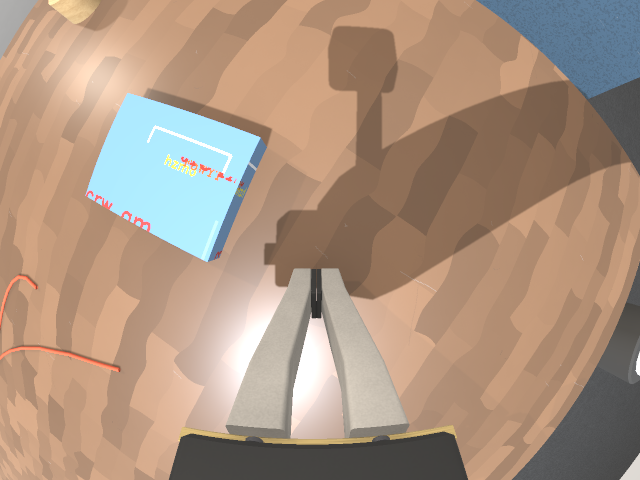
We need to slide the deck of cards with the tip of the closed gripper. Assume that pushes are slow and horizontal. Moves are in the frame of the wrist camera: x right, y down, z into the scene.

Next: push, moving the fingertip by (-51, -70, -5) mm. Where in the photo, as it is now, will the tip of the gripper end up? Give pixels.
(225, 154)

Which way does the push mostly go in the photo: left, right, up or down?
up

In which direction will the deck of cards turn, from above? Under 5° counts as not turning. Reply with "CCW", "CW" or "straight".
CCW

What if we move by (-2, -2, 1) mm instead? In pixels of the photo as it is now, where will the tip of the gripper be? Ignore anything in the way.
(313, 278)
